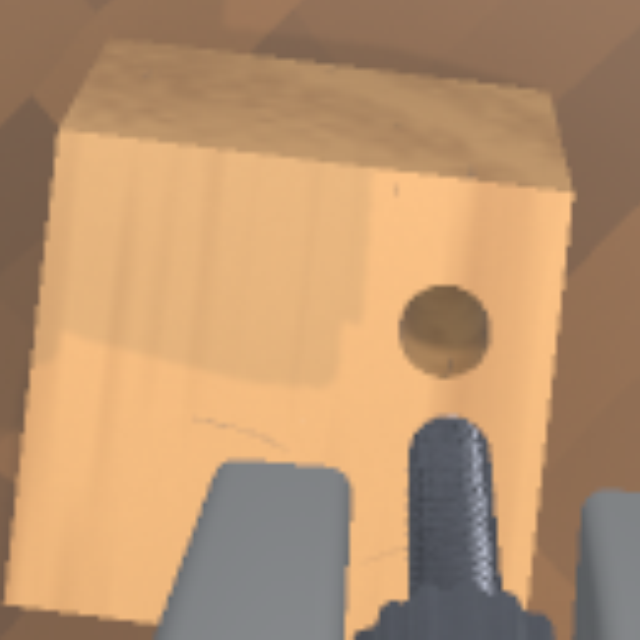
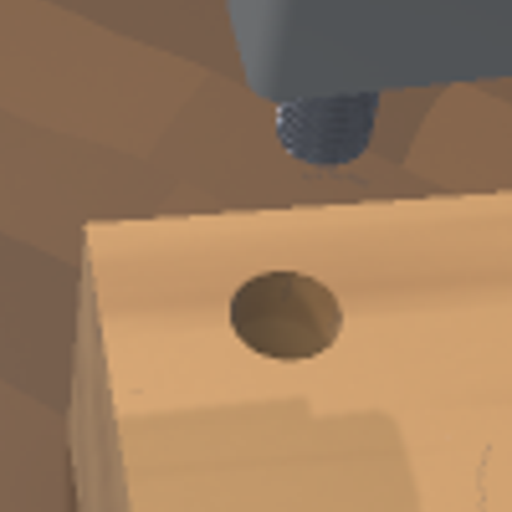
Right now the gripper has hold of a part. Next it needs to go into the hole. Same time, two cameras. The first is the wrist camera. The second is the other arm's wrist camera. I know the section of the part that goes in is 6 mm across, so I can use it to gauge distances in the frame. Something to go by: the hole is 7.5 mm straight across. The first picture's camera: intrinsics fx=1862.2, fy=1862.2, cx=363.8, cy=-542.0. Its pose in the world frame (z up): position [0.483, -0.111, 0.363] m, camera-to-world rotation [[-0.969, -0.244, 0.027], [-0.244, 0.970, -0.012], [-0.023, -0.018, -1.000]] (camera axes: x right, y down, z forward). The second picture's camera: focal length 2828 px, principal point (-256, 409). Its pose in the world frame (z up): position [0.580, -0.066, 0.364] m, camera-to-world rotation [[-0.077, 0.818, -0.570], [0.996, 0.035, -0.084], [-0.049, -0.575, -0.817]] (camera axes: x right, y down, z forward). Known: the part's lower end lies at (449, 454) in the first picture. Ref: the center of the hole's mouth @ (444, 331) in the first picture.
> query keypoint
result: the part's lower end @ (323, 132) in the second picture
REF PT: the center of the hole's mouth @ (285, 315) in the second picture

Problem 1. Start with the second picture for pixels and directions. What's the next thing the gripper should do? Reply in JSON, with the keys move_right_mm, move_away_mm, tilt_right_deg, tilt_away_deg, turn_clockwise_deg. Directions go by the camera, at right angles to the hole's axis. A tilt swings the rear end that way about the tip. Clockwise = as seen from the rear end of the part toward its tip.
{"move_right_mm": -0.3, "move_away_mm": -0.1, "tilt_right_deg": 0, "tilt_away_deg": 0, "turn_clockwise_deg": 0}
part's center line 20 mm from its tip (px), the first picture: (456, 627)
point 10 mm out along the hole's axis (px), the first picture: (447, 390)
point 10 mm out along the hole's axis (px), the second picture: (302, 222)
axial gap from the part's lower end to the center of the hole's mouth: 18.9 mm
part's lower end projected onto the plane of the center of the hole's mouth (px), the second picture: (290, 315)
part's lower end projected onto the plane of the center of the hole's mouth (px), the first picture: (443, 334)
